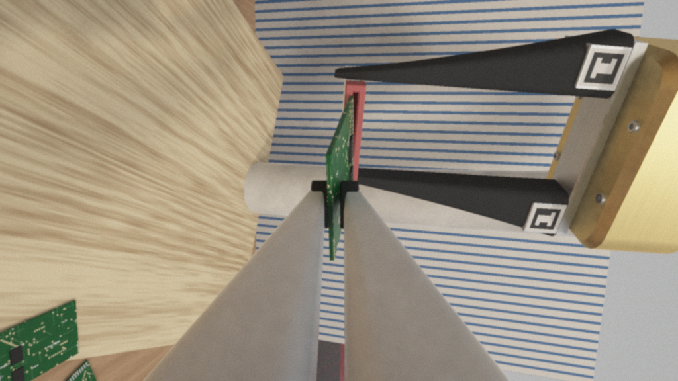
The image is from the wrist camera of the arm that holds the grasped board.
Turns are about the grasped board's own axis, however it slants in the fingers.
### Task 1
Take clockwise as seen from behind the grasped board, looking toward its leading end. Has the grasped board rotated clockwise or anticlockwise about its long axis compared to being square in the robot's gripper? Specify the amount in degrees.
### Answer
1.4 deg anticlockwise
